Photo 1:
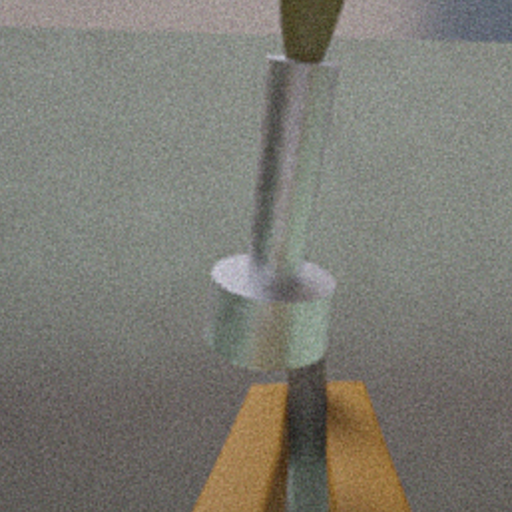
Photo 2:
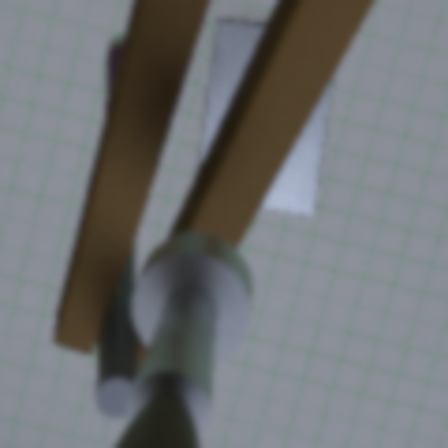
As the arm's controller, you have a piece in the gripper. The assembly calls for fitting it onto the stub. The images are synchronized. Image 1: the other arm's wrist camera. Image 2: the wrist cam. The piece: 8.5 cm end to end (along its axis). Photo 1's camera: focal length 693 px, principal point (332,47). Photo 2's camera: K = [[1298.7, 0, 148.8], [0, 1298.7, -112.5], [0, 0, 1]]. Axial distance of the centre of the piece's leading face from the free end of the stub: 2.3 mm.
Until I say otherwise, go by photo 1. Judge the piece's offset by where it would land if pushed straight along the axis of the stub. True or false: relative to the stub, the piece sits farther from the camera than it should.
False
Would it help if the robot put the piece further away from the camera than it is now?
Yes
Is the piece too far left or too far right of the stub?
left
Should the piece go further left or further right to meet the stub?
right
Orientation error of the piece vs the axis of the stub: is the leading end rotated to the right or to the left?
Left
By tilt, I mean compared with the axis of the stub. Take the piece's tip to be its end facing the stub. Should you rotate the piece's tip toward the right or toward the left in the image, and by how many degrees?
Toward the right, 9°
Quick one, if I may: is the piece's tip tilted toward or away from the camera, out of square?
Away
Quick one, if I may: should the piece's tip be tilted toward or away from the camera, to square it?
Toward
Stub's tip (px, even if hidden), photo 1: (304,296)
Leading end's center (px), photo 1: (265,339)
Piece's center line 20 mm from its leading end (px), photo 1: (286,183)
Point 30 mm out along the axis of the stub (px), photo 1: (299,104)
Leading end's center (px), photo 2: (196,286)
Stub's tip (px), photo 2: (117,398)
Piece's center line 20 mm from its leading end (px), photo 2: (182,350)
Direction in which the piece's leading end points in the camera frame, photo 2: [0.12, -0.08, 0.99]
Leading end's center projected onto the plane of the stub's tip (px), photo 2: (195,278)
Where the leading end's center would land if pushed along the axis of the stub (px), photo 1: (266,357)
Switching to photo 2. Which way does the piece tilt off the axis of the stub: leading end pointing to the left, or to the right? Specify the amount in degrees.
8° right
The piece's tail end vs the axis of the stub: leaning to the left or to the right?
Left
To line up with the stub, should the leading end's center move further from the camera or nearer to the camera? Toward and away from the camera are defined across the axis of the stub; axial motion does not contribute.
Further
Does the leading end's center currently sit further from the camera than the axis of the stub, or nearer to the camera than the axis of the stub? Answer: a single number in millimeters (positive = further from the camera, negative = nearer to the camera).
-17.4
